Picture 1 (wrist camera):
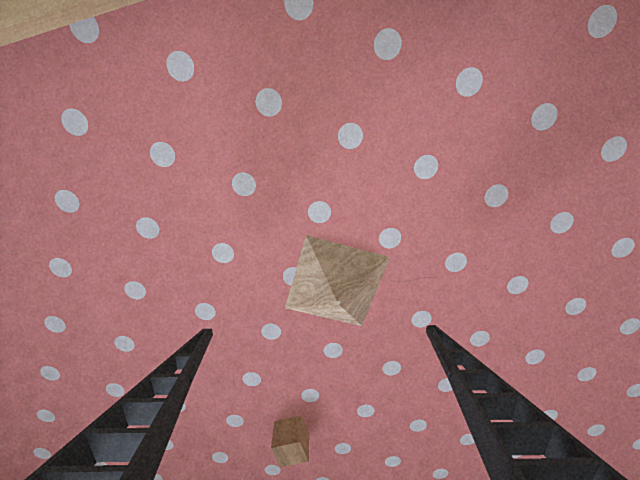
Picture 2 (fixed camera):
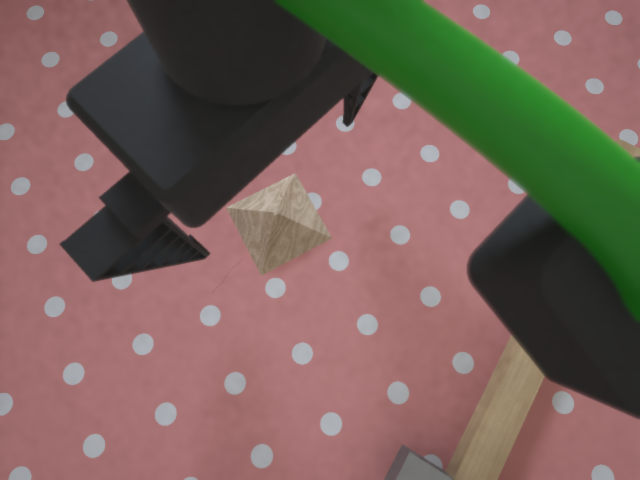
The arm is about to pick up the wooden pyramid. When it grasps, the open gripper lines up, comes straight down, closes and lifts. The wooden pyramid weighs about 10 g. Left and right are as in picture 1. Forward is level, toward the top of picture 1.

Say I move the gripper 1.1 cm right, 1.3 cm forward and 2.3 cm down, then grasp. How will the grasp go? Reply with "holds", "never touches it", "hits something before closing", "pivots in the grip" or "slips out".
slips out

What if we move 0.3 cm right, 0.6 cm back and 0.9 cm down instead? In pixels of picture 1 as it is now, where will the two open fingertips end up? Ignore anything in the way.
[226, 329] and [425, 326]

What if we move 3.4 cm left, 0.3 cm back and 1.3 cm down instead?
[157, 320] and [354, 317]
